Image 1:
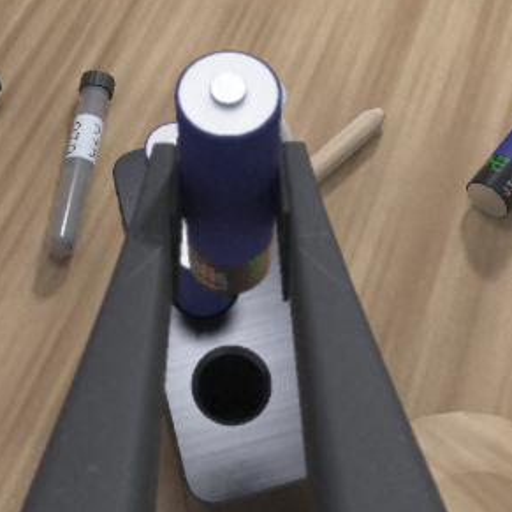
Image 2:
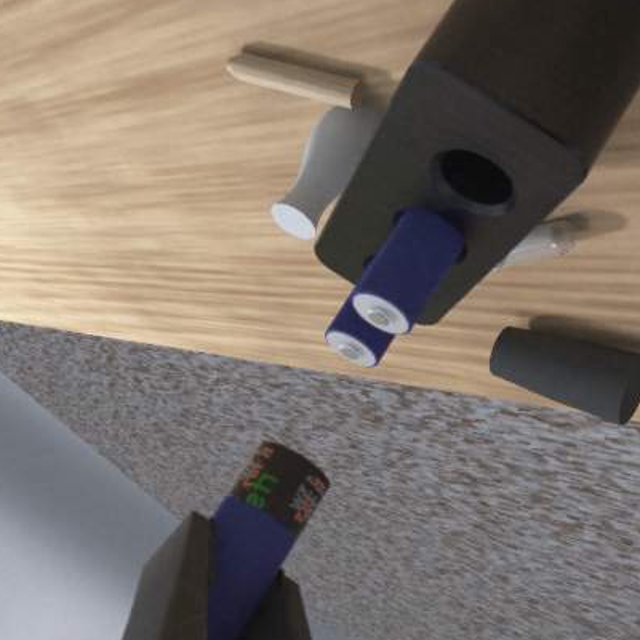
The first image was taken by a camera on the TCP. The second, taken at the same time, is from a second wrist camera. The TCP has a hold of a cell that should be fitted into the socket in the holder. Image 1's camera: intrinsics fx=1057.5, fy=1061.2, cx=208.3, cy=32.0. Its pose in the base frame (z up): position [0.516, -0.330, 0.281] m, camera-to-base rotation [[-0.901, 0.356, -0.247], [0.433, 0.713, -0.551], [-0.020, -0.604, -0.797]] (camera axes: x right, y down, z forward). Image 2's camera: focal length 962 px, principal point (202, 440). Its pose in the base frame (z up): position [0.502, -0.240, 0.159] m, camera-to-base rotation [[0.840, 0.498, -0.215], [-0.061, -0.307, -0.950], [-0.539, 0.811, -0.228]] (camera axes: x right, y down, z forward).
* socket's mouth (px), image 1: (231, 384)
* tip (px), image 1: (230, 255)
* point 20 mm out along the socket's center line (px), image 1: (231, 351)
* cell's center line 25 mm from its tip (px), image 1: (229, 184)
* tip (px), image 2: (295, 462)
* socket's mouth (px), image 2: (472, 183)
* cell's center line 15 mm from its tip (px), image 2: (250, 535)
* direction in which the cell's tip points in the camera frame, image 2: [0.54, -0.81, 0.24]
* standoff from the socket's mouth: 64.2 mm
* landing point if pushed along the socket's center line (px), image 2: (472, 183)
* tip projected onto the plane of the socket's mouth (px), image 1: (231, 384)
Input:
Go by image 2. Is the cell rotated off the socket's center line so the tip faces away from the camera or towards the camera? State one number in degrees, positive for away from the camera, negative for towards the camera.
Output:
0.4
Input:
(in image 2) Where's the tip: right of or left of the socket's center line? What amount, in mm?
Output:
0.0 mm
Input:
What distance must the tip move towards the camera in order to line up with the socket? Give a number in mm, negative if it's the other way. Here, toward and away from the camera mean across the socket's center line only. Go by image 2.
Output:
0.0
